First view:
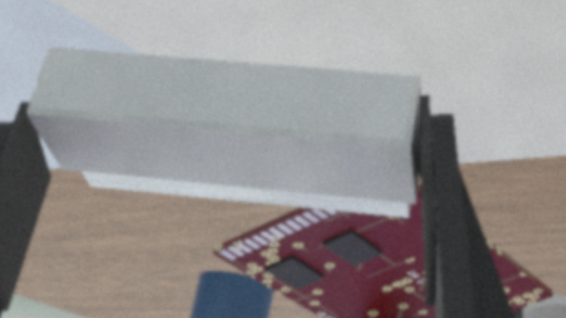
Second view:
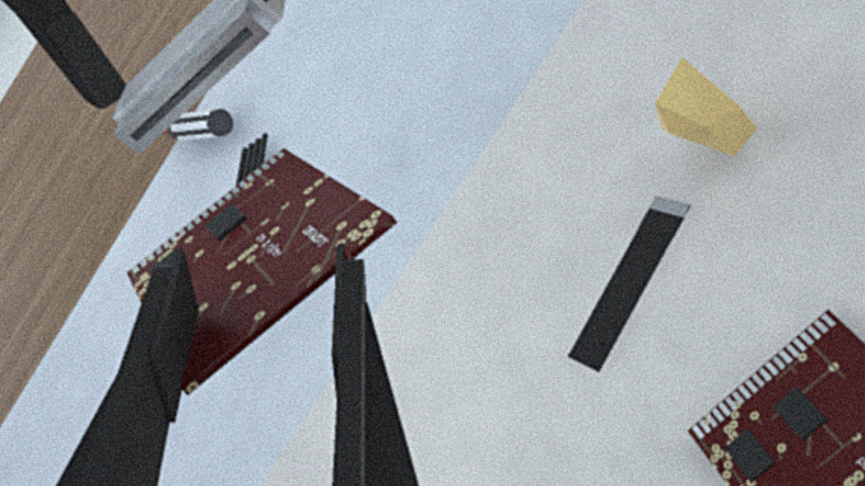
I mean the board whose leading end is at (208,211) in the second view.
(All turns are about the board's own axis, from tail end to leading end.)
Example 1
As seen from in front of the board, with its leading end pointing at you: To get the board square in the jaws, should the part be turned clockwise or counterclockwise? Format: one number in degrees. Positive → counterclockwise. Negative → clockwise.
+31.7

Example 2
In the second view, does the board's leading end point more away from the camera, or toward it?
away

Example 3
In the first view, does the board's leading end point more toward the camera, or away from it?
toward

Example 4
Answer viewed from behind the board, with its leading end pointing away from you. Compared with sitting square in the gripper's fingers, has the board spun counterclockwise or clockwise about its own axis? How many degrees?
counterclockwise, 31.7 degrees

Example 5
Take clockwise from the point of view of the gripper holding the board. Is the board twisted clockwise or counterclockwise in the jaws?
counterclockwise

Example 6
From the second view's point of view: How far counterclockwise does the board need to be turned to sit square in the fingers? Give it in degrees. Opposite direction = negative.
-31.7
